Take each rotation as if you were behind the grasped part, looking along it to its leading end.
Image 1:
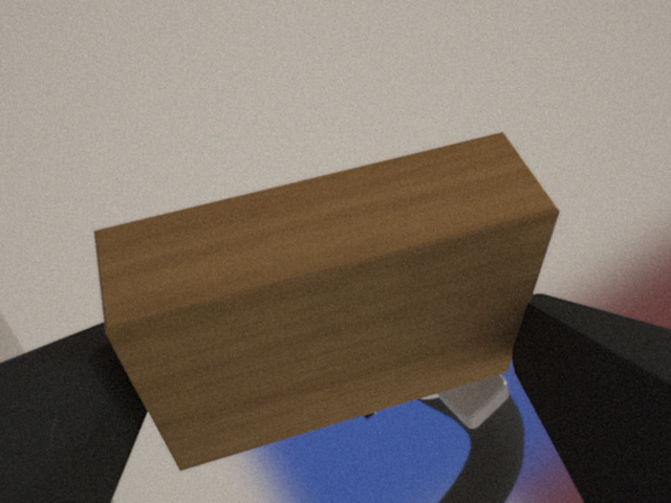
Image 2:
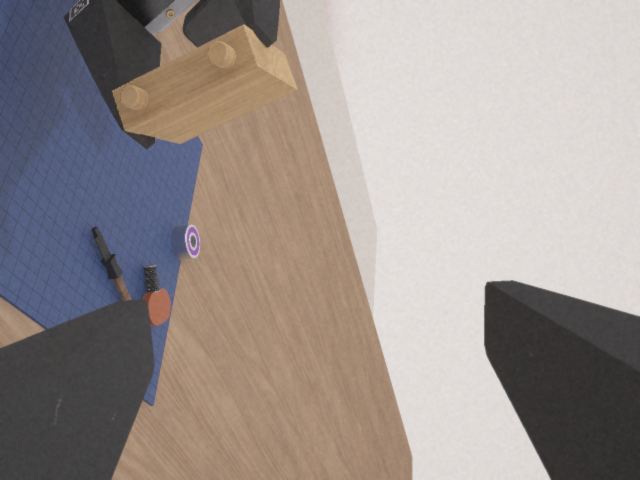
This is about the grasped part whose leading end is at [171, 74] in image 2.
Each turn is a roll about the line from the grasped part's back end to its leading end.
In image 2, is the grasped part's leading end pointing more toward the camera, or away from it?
Toward
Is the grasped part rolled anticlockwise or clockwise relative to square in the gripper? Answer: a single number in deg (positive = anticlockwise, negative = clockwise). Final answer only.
15
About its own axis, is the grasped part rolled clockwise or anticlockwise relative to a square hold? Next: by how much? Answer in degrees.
Anticlockwise, 15°
